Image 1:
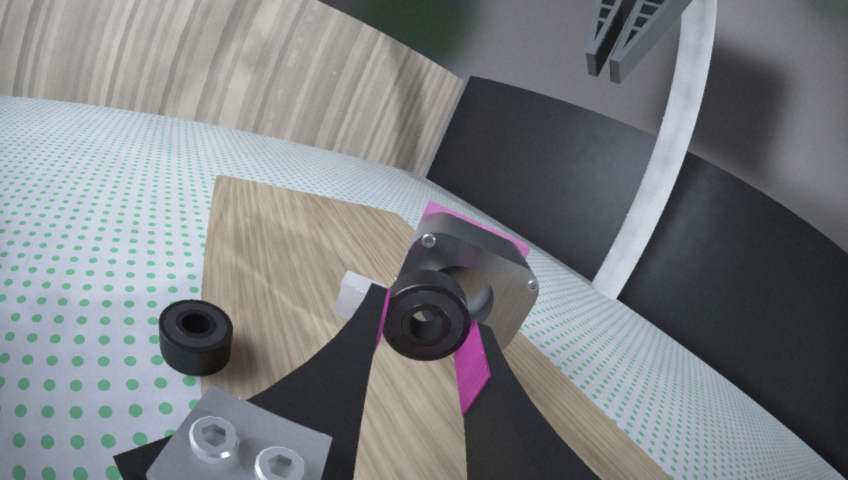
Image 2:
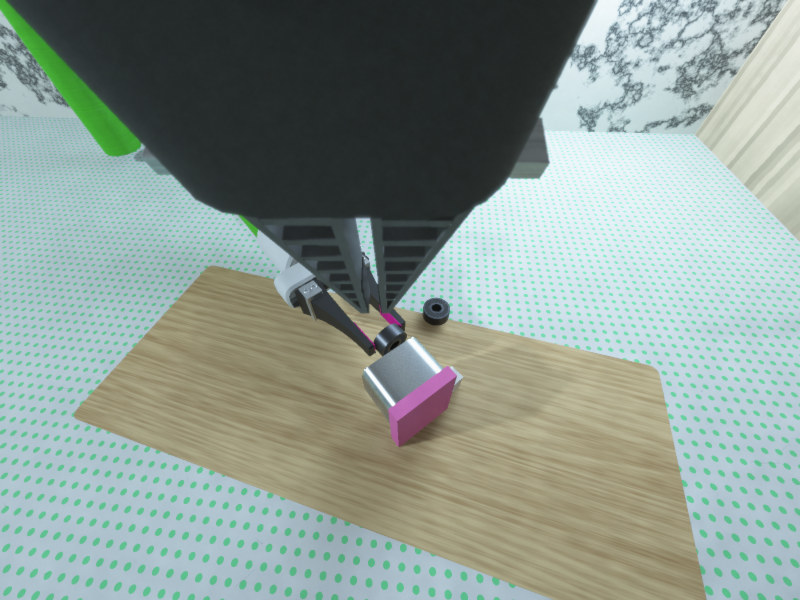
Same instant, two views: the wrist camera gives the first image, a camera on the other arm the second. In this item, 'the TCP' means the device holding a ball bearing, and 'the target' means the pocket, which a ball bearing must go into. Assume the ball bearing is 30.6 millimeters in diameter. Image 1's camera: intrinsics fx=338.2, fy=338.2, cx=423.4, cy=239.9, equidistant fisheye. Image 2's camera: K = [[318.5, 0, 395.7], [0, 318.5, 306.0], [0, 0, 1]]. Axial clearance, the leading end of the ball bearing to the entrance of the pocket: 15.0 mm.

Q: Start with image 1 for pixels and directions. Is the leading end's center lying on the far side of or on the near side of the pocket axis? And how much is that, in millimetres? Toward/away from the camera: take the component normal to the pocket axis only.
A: 4 mm to the near side
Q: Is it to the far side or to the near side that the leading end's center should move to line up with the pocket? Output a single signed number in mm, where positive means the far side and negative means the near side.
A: 4
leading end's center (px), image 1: (425, 307)
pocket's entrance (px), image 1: (456, 301)
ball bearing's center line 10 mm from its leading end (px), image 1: (425, 320)
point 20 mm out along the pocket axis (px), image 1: (456, 326)
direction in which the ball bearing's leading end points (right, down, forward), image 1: [0.00, -0.28, 0.96]
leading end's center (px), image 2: (394, 345)
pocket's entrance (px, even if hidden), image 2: (393, 364)
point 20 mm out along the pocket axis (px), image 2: (380, 348)
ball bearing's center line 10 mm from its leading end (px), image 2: (387, 338)
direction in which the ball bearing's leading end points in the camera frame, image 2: [0.65, 0.62, -0.44]
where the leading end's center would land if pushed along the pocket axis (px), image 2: (404, 356)
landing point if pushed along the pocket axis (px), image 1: (428, 290)
